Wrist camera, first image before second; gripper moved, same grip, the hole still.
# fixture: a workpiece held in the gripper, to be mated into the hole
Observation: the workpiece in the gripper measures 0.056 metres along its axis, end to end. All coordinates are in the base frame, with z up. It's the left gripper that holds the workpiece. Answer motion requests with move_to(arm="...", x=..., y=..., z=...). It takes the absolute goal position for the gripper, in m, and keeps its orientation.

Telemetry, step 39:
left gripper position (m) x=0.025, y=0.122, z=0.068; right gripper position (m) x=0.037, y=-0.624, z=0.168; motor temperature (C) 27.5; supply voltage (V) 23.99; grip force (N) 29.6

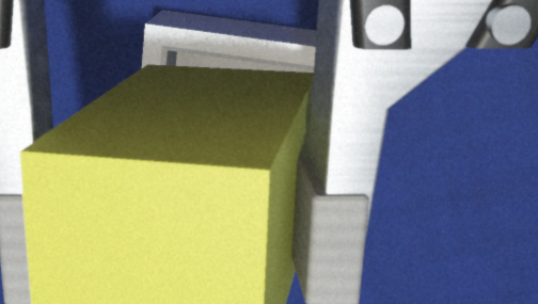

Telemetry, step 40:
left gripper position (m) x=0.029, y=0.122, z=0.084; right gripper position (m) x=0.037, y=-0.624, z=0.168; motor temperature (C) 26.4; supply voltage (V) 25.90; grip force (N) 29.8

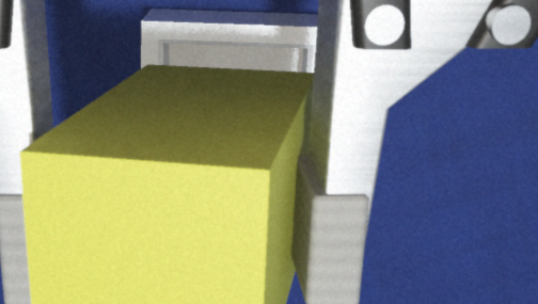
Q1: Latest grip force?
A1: 29.8 N
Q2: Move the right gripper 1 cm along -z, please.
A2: move_to(arm="right", x=0.037, y=-0.624, z=0.158)
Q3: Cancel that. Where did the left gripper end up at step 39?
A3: x=0.025, y=0.122, z=0.068
